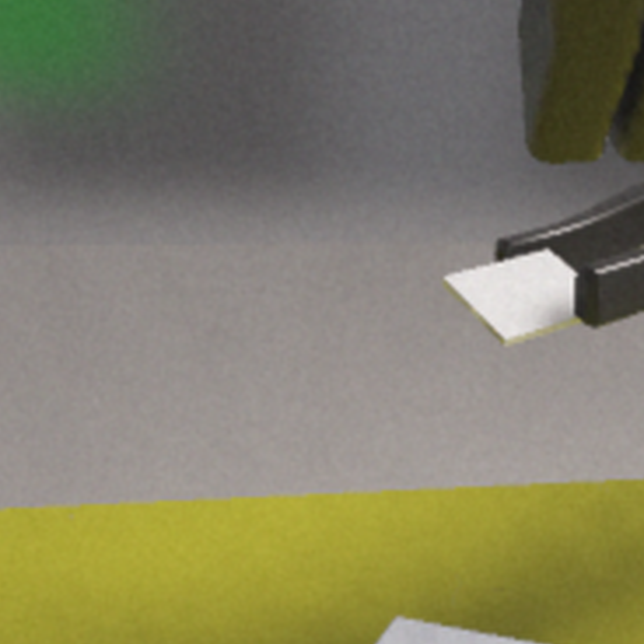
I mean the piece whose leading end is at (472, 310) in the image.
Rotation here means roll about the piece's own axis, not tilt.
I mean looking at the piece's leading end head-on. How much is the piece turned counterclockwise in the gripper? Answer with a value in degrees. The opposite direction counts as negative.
-20

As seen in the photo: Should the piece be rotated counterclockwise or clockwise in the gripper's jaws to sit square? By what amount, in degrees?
20° counterclockwise

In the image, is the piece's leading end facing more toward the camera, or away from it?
Toward
